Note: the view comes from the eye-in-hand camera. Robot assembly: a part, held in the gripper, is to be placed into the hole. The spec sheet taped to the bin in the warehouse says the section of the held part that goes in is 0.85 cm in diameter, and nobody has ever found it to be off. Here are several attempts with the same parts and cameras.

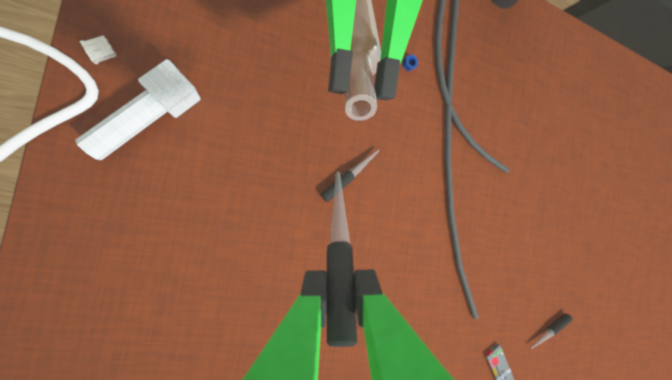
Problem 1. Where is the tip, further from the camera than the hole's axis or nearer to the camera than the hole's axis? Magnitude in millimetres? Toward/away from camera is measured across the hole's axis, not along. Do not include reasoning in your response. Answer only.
further, 14 mm
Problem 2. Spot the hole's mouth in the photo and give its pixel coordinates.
(360, 108)
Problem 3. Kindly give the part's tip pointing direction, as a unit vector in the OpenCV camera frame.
[-0.02, -0.83, 0.55]

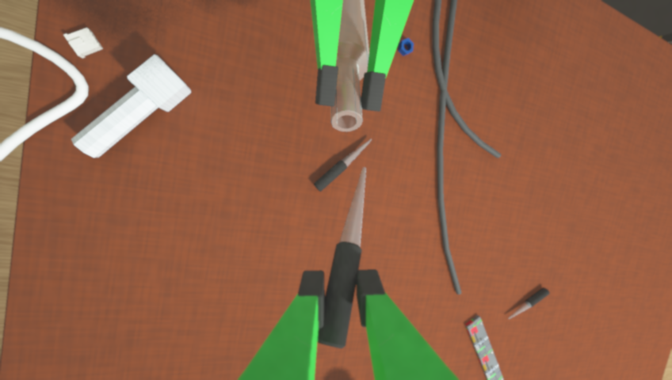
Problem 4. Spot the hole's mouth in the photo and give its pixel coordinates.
(346, 122)
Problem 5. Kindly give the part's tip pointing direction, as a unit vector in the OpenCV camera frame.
[0.21, -0.87, 0.44]

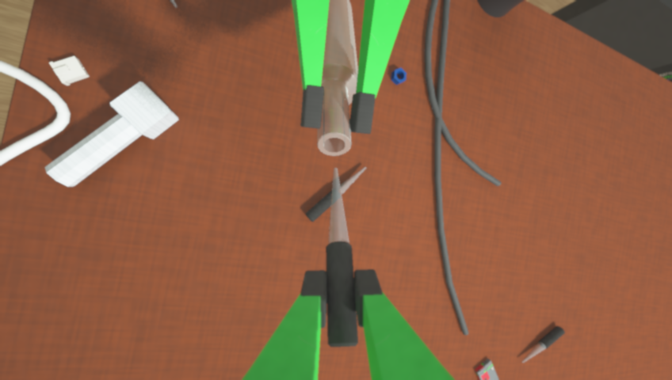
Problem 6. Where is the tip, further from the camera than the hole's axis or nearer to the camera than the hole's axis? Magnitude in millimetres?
further, 6 mm
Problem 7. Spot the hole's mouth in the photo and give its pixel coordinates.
(334, 145)
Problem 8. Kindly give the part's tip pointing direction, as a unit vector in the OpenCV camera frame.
[-0.04, -0.87, 0.49]

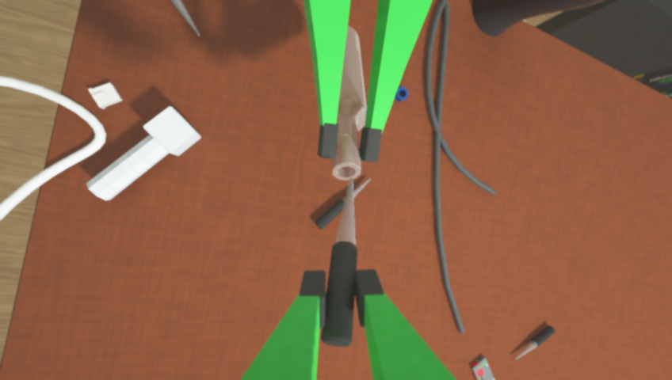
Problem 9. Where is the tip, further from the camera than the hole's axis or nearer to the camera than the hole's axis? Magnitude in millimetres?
nearer, 9 mm
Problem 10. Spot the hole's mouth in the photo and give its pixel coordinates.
(346, 172)
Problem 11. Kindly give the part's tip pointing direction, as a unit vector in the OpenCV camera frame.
[0.11, -0.77, 0.63]

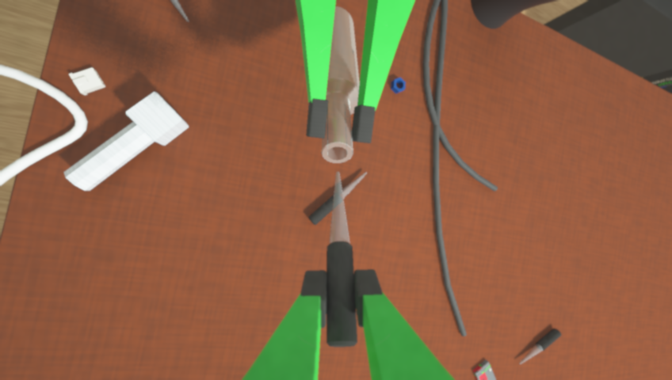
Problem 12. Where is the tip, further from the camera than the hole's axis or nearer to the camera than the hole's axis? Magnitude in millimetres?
0 mm
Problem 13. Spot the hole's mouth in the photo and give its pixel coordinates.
(337, 153)
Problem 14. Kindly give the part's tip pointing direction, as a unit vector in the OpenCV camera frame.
[-0.02, -0.83, 0.55]

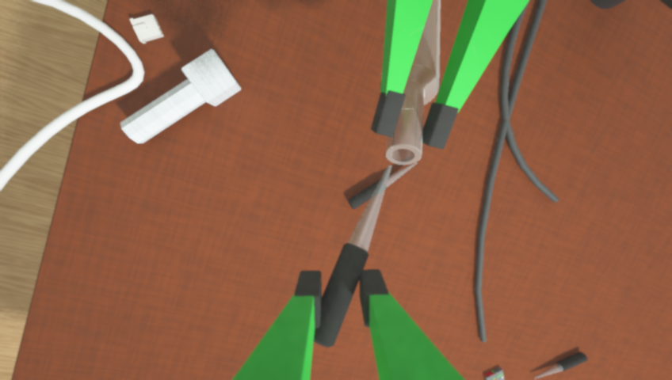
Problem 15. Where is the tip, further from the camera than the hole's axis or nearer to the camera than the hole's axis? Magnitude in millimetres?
nearer, 4 mm
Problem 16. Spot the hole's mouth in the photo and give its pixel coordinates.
(402, 155)
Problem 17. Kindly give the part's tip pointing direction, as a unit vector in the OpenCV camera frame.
[0.39, -0.88, 0.26]

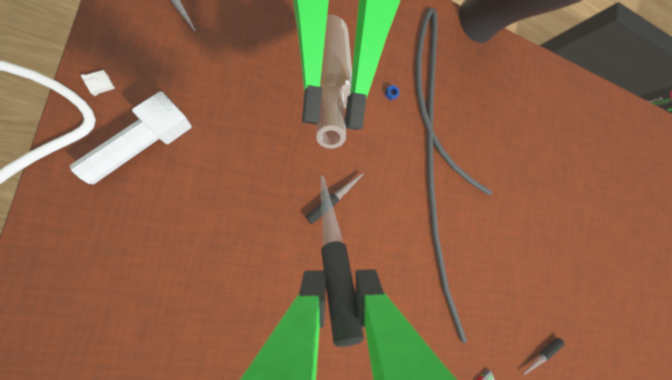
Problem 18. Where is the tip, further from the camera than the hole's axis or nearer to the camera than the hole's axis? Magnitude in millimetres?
further, 3 mm
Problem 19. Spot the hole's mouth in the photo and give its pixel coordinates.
(330, 137)
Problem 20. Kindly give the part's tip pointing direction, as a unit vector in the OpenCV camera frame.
[-0.15, -0.80, 0.59]
